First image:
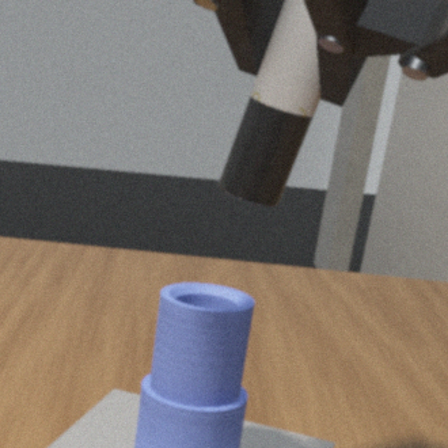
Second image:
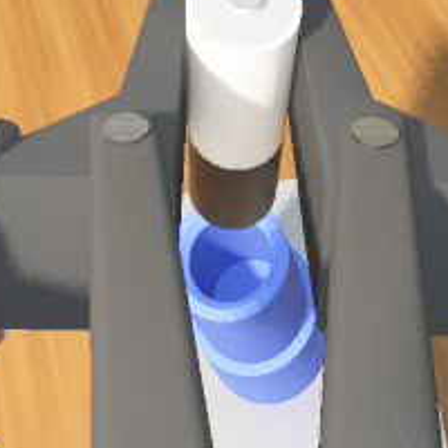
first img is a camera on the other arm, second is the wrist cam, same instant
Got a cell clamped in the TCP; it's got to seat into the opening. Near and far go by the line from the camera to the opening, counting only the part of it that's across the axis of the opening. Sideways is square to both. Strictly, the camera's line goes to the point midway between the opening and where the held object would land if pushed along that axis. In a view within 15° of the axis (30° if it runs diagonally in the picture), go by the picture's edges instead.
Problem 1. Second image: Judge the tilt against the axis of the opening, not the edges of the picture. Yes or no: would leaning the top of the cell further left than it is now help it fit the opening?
yes

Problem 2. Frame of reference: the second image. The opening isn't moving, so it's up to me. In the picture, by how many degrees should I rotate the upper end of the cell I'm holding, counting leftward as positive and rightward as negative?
11.7°

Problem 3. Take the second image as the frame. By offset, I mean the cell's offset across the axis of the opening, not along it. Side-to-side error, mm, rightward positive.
5.6 mm

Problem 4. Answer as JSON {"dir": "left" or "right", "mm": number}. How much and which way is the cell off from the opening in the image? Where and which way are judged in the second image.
{"dir": "right", "mm": 5.6}

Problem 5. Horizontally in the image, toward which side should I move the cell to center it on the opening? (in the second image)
The left.
